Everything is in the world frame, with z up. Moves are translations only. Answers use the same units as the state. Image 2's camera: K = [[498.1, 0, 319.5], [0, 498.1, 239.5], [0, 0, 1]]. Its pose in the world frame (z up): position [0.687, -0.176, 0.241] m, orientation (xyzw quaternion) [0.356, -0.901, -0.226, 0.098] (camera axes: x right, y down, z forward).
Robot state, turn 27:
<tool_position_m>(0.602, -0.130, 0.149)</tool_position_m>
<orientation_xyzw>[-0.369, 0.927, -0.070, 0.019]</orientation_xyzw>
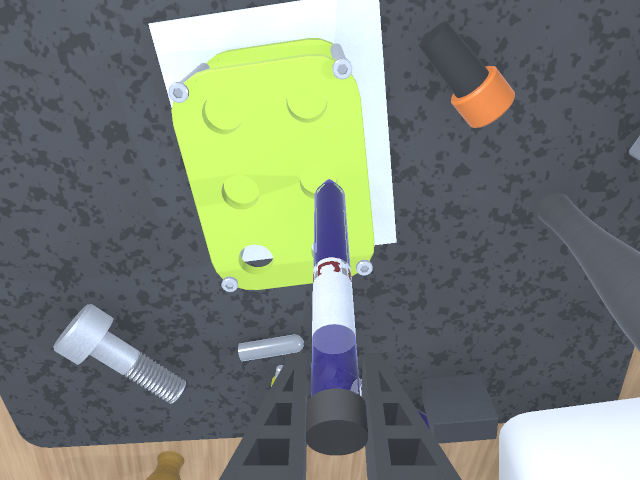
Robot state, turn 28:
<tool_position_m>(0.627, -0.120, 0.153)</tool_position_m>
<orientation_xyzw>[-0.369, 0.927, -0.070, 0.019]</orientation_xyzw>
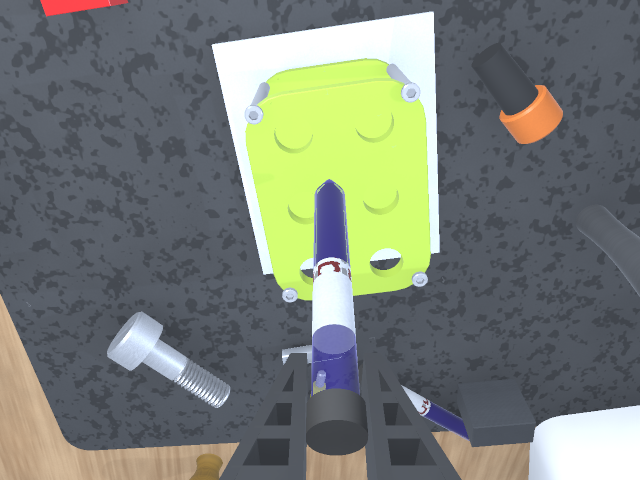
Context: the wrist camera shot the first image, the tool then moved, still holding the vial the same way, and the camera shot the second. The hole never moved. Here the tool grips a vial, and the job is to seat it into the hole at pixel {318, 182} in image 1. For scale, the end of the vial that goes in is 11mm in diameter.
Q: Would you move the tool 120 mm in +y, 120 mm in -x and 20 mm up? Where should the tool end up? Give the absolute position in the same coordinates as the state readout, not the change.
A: (0.507, 0.000, 0.173)
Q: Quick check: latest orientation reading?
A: [-0.369, 0.927, -0.070, 0.019]
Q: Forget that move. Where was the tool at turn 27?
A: (0.602, -0.130, 0.149)
